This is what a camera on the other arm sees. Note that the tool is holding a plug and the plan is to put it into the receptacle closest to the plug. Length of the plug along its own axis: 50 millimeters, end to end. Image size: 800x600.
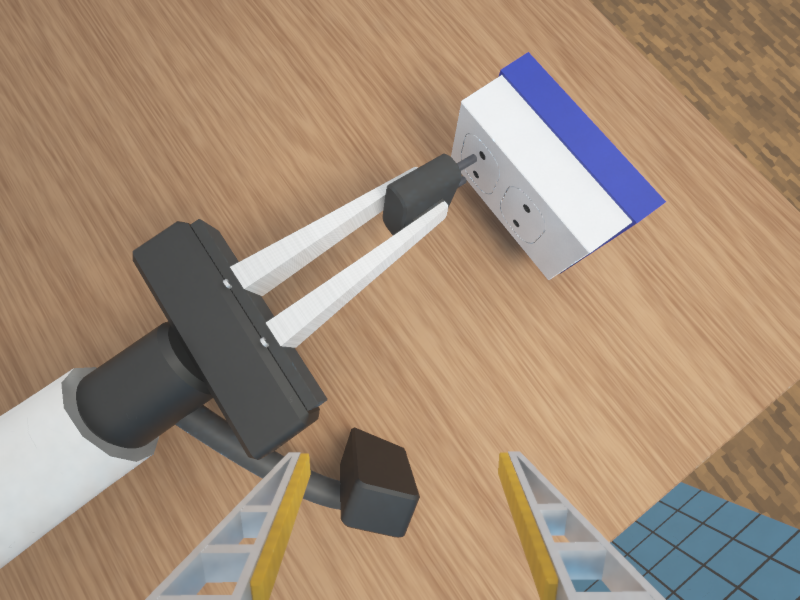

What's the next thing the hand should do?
Swing the plug's back end 3° toward the bottom of the picture and 9° further from the camera, pivoting on its tip. Shift the plug 1.2 mm toward the bottom of the picture and 1.0 mm nearer to the camera. Then slide it straight in.
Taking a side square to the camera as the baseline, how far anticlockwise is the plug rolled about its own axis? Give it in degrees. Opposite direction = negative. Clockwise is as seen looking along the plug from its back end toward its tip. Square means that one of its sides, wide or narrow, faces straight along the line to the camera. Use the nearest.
21
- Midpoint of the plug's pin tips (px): (469, 169)
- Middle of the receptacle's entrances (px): (479, 165)
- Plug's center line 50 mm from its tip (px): (392, 214)
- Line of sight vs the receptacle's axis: 65°
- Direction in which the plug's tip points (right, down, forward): [0.80, -0.53, 0.27]
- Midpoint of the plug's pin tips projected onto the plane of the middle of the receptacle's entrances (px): (477, 163)
